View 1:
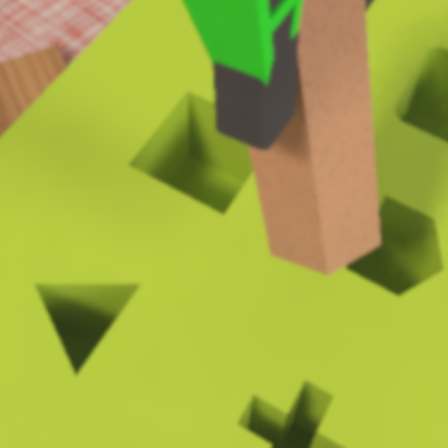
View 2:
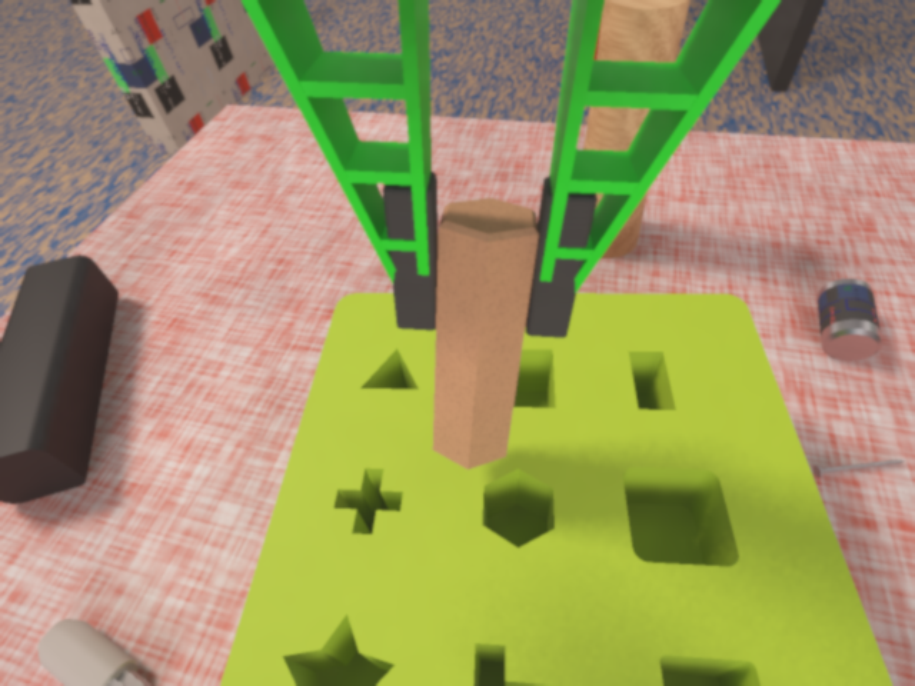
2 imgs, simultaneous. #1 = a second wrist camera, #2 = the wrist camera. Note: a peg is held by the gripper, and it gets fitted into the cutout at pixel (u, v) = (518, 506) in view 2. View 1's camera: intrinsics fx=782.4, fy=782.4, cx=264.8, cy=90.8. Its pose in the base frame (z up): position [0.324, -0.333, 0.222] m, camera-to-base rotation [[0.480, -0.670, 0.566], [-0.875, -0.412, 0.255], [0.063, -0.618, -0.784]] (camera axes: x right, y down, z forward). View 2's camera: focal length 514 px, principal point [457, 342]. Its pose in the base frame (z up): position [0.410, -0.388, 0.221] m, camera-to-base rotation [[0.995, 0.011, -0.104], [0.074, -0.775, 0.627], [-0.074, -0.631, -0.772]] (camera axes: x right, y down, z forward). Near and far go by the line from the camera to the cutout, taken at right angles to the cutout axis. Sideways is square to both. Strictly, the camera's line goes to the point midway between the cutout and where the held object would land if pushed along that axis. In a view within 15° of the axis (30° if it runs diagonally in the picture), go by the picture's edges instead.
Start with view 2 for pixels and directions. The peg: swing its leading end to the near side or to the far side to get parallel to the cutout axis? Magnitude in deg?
Far side, 16°
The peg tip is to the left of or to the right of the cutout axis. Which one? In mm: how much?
Left, 13.6 mm
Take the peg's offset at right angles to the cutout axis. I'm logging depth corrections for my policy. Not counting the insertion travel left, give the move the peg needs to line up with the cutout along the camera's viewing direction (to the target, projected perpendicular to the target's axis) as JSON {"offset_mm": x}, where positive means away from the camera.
{"offset_mm": -13.1}
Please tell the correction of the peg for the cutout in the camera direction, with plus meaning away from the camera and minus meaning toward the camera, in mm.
-13.1 mm
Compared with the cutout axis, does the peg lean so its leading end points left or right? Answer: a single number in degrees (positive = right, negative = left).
-7
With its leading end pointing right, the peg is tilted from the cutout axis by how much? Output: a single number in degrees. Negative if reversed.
-7
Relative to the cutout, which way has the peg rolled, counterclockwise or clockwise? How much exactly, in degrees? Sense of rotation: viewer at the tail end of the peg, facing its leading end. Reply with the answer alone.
0°
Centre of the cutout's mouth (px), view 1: [391, 243]
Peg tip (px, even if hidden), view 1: [323, 229]
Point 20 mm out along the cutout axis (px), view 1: [410, 197]
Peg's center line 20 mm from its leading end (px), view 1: [313, 156]
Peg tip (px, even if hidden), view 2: [470, 440]
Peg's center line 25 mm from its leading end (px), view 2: [475, 374]
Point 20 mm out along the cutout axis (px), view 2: [519, 478]
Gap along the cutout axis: 17.9 mm
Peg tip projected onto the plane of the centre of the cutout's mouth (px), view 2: [473, 467]
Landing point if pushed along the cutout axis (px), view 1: [313, 269]
